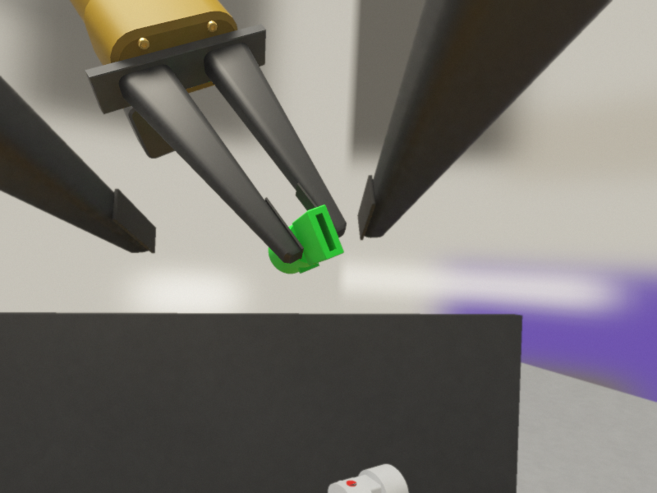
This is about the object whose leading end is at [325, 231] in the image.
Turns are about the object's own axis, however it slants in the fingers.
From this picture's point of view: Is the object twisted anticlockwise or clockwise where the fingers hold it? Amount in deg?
clockwise, 6 deg
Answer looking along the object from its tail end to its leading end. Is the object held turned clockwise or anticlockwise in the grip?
anticlockwise
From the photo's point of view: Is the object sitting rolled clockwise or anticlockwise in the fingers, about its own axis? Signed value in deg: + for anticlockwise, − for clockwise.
-6
